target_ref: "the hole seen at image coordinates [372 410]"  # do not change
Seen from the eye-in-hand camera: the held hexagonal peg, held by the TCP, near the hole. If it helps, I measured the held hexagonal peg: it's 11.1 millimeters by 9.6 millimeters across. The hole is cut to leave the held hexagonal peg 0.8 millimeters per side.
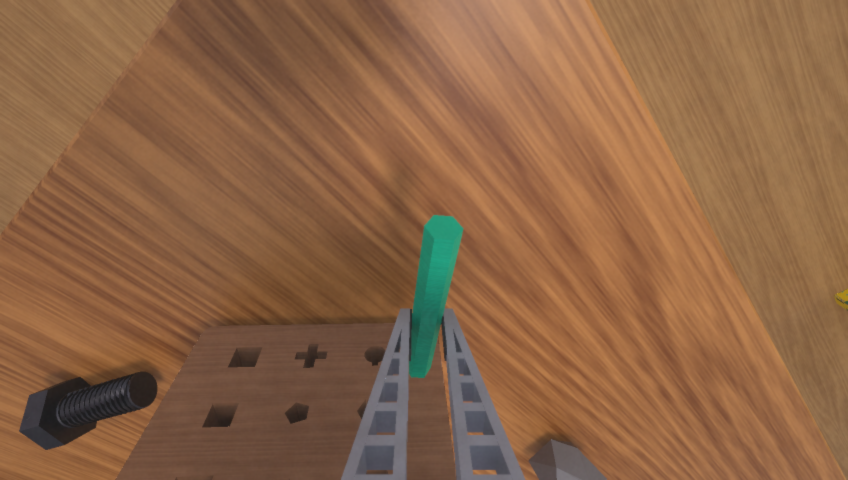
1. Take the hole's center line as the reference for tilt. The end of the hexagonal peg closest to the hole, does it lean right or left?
It leans left.
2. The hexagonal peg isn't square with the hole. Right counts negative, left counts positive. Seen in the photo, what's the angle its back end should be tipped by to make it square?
3°
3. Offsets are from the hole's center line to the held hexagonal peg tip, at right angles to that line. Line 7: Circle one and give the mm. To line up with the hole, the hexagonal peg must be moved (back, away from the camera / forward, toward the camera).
Forward, toward the camera, 11 mm
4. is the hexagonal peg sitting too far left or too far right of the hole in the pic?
too far right
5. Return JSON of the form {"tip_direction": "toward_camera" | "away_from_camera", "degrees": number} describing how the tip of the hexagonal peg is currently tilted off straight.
{"tip_direction": "away_from_camera", "degrees": 15}
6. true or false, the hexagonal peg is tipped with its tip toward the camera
false
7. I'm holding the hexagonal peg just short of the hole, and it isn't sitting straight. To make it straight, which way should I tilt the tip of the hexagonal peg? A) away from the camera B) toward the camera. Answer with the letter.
B
